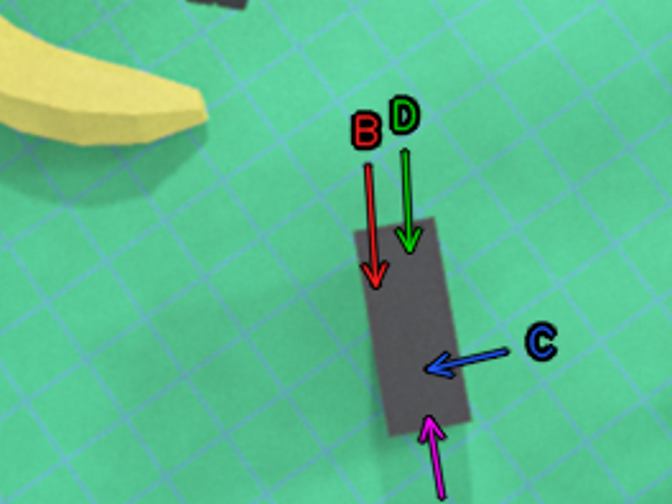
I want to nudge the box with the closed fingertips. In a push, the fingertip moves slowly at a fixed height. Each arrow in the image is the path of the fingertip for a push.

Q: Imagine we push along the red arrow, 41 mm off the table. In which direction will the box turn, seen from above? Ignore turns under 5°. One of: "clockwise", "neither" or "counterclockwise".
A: counterclockwise
